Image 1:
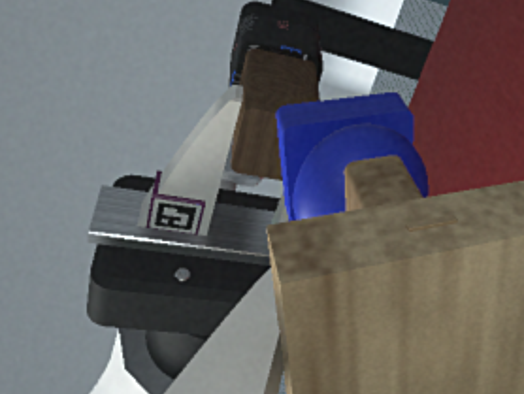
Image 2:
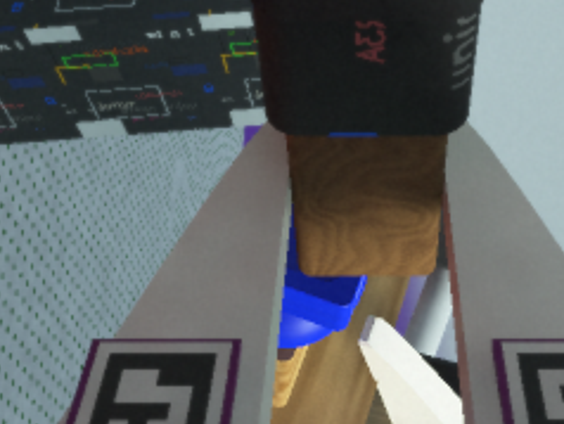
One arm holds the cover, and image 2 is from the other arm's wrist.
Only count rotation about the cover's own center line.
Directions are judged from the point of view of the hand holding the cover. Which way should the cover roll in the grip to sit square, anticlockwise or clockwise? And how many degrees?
anticlockwise, 2°
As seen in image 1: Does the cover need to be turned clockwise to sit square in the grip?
no
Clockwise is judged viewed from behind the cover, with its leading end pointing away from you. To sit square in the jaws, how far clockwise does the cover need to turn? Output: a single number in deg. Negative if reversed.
-2
